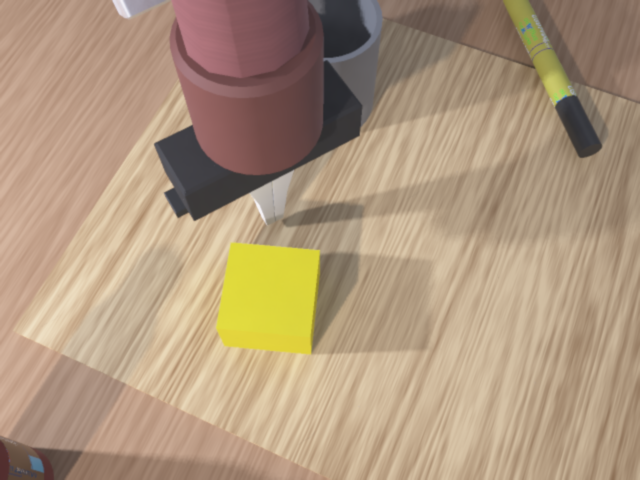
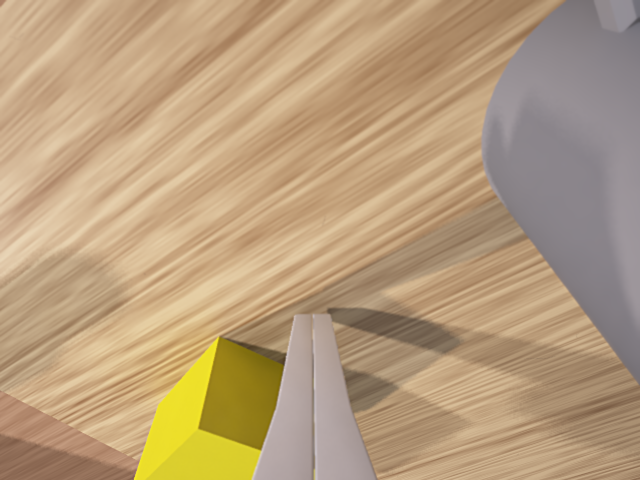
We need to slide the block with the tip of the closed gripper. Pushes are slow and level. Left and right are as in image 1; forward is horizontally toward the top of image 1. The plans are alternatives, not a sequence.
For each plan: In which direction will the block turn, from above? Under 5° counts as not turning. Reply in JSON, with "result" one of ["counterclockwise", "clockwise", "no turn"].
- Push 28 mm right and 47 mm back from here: {"result": "clockwise"}
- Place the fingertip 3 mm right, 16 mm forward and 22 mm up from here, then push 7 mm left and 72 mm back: {"result": "counterclockwise"}
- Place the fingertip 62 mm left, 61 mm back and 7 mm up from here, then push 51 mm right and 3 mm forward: {"result": "no turn"}
